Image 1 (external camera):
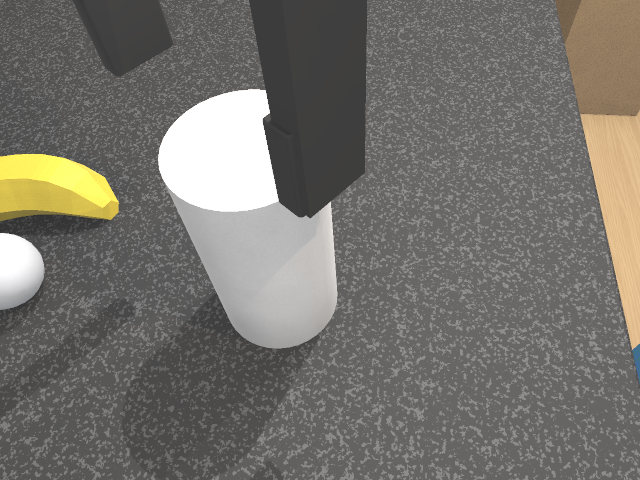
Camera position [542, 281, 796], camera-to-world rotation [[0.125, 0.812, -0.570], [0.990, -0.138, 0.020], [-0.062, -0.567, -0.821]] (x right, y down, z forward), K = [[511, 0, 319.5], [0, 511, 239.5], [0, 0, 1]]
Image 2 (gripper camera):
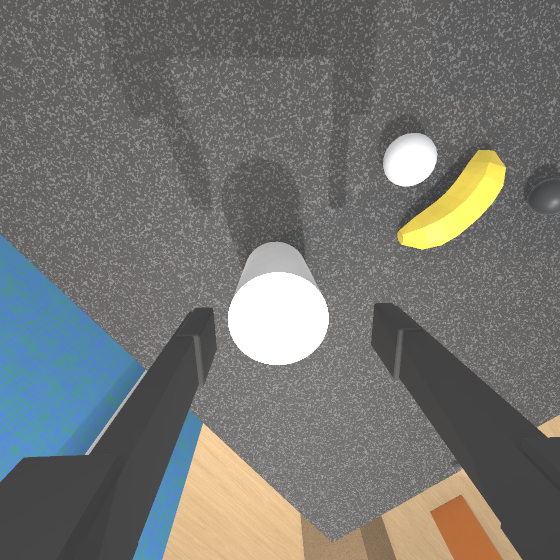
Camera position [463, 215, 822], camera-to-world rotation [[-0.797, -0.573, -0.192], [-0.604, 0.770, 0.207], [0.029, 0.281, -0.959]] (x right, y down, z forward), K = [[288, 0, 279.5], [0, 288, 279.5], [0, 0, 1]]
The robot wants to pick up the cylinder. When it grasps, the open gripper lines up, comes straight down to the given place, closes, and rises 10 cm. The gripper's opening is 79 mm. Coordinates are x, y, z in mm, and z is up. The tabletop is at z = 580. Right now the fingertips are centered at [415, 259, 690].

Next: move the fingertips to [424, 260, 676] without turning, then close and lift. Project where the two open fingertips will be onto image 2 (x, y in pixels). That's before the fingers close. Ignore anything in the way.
[206, 310] and [351, 306]

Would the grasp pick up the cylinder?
Yes.
